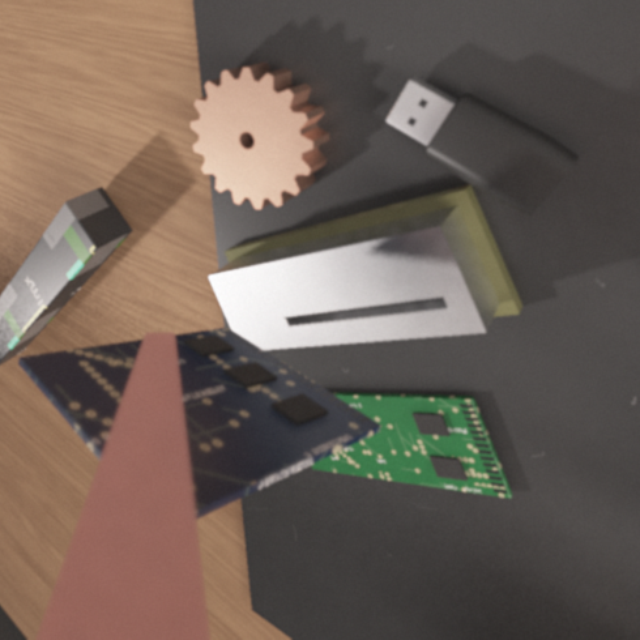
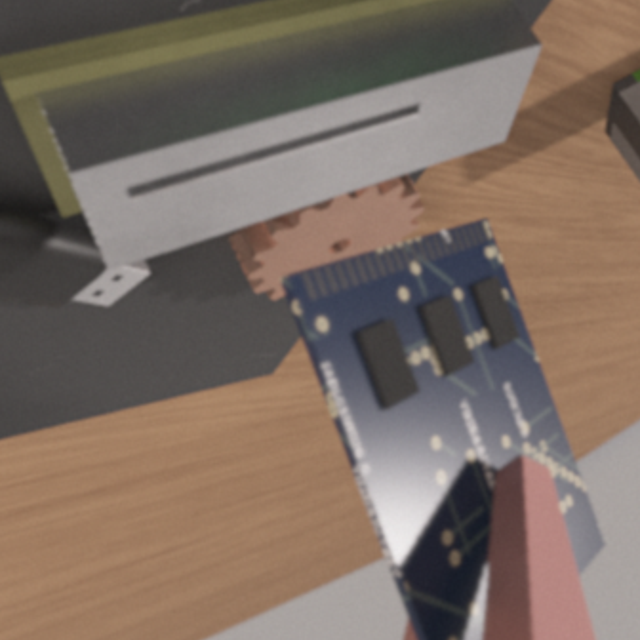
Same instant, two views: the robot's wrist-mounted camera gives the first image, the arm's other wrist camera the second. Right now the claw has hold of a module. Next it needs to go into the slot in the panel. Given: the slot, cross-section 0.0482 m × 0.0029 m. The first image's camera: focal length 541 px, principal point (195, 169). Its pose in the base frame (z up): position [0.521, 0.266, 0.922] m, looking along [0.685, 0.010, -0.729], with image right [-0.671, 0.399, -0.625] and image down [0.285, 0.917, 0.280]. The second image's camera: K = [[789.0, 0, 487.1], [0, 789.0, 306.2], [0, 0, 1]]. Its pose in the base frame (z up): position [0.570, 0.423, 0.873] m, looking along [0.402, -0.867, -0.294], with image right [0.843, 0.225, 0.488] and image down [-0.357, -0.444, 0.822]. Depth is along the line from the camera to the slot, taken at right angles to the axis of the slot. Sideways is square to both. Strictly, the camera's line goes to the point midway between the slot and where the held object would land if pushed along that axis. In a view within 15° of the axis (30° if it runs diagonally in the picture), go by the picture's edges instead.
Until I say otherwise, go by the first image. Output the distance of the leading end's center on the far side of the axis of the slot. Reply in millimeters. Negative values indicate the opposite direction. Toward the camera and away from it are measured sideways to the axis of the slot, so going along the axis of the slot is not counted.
+8
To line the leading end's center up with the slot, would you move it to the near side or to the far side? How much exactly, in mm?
8 mm to the near side
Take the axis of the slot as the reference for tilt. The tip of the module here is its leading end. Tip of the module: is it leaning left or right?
Right.
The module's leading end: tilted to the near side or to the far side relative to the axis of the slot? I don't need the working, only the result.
far side
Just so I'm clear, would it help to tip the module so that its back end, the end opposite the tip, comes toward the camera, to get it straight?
No
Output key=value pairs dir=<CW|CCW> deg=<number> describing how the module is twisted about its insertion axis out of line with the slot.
dir=CW deg=31
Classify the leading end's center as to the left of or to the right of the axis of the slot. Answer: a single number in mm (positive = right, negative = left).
-2
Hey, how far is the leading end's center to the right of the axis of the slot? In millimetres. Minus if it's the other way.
-2
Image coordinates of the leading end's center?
(294, 372)
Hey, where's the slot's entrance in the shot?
(356, 313)
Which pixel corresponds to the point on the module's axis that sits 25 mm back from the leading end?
(225, 390)
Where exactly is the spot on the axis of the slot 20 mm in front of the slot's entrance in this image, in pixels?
(322, 353)
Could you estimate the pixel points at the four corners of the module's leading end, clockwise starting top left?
(229, 327), (380, 423), (378, 430), (228, 332)
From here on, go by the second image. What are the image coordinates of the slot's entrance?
(285, 148)
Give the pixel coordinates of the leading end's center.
(399, 242)
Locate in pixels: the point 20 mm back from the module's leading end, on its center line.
(445, 367)
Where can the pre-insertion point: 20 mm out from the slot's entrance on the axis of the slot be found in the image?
(340, 250)
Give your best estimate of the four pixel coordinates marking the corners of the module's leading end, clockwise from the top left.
(281, 277), (289, 273), (485, 217), (478, 220)
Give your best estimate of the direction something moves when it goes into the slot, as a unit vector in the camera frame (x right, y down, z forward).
[-0.49, -0.82, 0.29]
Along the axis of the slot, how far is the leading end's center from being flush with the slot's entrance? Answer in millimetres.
23 mm
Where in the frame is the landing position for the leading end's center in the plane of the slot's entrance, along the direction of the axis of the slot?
(331, 124)
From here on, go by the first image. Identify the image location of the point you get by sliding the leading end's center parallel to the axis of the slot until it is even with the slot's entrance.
(336, 325)
